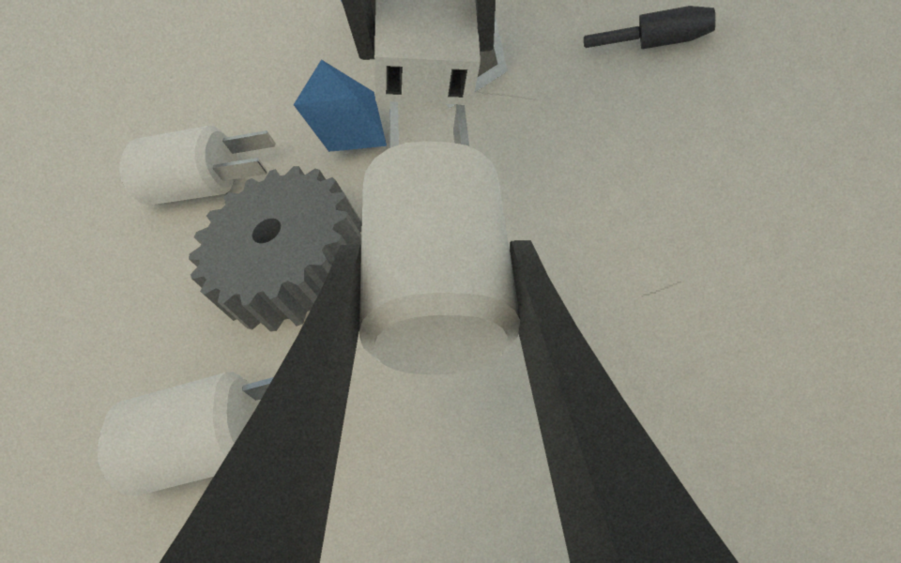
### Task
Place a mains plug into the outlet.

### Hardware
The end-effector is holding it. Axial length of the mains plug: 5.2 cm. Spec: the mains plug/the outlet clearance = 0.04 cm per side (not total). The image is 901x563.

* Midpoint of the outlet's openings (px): (425, 82)
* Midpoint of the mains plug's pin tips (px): (426, 115)
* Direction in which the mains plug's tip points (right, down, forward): [-0.07, -0.81, 0.58]
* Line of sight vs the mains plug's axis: 39°
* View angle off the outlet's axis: 48°
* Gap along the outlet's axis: 8.3 mm
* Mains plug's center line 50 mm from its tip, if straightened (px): (431, 364)
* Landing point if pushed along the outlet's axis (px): (425, 82)
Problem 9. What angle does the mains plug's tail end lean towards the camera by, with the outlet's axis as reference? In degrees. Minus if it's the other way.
11
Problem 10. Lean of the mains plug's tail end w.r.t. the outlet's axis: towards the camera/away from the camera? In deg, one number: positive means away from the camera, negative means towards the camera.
-11
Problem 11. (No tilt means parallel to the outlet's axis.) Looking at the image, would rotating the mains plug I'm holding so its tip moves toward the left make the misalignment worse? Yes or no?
Yes
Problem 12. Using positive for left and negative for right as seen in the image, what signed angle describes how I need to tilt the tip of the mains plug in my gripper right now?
-2°
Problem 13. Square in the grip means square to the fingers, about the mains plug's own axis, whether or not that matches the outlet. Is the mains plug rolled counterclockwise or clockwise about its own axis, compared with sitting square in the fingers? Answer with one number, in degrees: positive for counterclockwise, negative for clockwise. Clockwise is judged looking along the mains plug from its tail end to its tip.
-6
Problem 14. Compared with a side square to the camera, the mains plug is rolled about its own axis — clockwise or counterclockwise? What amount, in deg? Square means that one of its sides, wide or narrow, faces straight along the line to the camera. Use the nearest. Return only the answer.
Clockwise, 7°
